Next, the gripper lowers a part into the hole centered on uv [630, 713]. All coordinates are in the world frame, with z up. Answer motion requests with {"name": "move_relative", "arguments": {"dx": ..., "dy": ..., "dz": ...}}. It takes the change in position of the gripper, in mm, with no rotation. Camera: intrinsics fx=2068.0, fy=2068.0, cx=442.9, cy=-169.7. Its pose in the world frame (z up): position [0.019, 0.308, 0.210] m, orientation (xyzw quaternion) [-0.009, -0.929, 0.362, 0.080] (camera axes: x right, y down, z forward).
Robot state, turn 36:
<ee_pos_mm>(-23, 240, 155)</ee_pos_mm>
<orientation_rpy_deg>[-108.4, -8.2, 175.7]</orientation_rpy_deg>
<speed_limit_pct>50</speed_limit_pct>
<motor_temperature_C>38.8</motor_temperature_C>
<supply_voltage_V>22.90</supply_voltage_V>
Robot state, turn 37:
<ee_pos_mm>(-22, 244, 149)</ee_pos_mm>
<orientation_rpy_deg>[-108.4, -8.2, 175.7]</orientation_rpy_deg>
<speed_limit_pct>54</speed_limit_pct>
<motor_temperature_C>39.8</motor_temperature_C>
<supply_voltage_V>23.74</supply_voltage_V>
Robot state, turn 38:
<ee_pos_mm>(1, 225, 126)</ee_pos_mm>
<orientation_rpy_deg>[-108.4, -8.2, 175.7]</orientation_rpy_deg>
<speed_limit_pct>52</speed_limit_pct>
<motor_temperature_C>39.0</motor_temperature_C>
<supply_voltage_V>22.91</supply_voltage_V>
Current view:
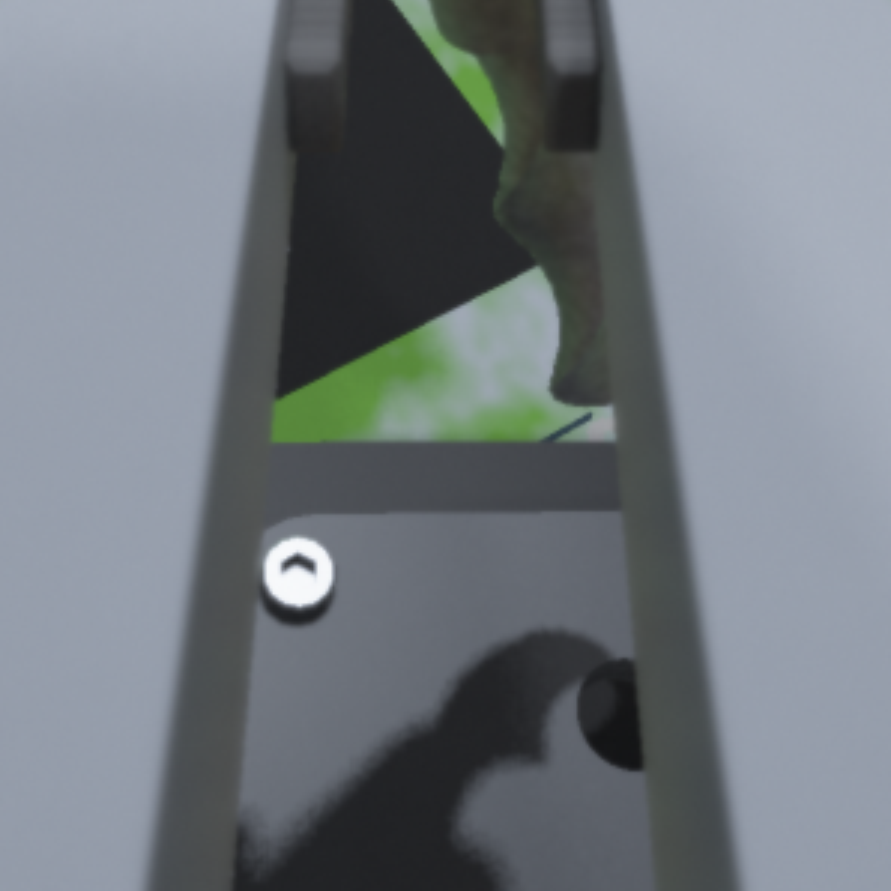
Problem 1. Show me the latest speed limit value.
52%

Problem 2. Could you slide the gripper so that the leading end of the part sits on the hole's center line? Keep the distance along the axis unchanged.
{"name": "move_relative", "arguments": {"dx": -5, "dy": 15, "dz": 0}}

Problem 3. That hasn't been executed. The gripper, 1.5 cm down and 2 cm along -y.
{"name": "move_relative", "arguments": {"dx": 0, "dy": -20, "dz": -15}}

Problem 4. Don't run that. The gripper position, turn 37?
(-22, 244, 149)
